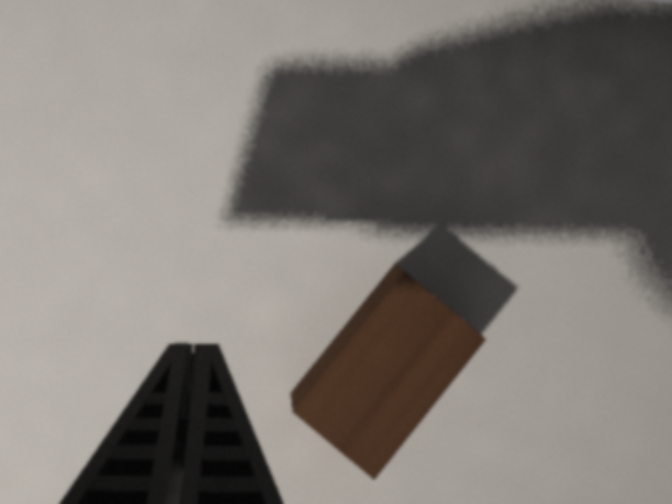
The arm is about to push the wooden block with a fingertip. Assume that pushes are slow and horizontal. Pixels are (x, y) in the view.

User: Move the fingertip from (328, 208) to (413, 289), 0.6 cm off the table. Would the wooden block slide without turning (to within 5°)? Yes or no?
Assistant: No
